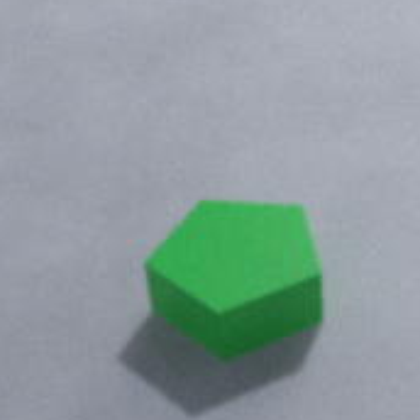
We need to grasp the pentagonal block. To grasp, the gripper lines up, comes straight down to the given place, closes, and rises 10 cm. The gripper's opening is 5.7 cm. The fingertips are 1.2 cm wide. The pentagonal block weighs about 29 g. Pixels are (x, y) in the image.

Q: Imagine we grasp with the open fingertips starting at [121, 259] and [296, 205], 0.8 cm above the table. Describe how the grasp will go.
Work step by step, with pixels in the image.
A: Way in: clear.
The fingers overlap it by 1.1 cm from their tips.
They meet a corner or a slope.
That's too steep for friction to hold.
Answer: It slips out as the fingers close.
